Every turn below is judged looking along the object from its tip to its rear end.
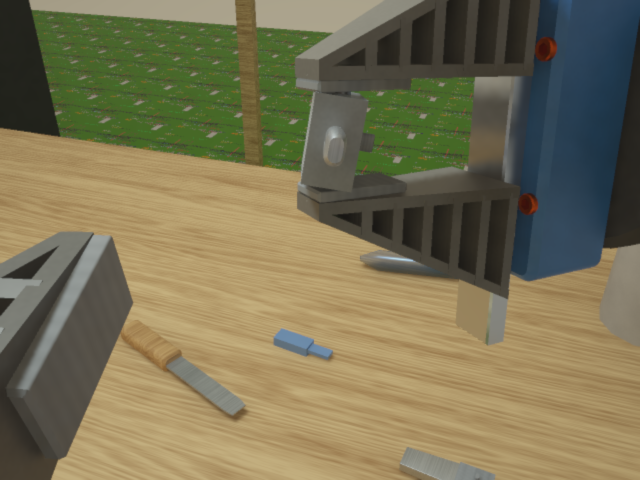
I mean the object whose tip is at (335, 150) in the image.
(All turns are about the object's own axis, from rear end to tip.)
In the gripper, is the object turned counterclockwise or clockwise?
Clockwise

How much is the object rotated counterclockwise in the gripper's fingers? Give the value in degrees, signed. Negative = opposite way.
-10
